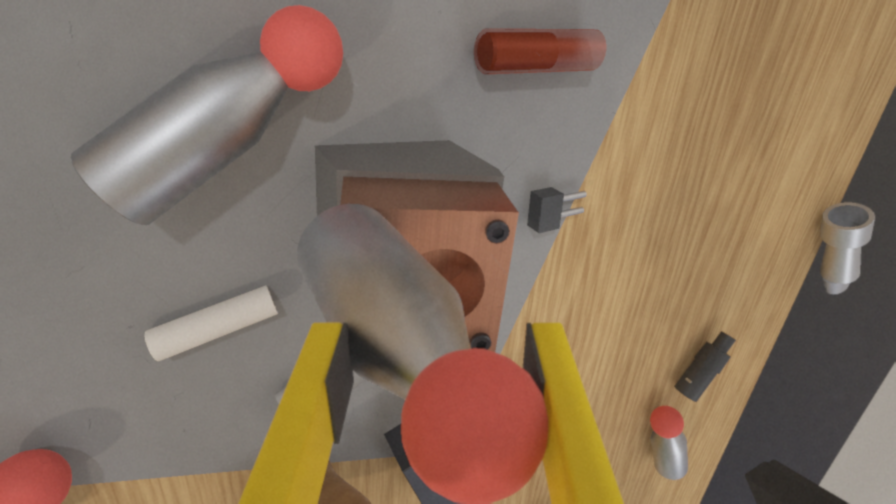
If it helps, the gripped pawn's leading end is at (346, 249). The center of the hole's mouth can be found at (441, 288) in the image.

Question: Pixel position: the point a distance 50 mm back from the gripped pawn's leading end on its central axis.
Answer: (432, 366)
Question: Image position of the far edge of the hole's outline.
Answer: (443, 324)
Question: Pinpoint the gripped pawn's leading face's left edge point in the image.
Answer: (299, 262)
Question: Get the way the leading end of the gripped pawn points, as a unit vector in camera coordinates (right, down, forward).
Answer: [-0.46, -0.42, 0.78]
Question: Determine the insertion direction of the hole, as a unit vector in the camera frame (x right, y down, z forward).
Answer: [-0.15, -0.46, 0.88]
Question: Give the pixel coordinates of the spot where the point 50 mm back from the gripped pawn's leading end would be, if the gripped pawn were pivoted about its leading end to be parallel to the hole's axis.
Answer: (337, 385)
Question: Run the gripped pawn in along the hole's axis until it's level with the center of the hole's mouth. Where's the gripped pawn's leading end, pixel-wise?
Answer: (347, 240)
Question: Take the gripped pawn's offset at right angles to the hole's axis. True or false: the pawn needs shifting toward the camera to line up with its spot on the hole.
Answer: False
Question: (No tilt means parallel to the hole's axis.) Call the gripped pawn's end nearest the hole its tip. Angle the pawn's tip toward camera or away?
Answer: away
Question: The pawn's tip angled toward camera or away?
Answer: toward
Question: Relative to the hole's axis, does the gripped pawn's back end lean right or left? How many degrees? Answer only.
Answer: Right, 19°
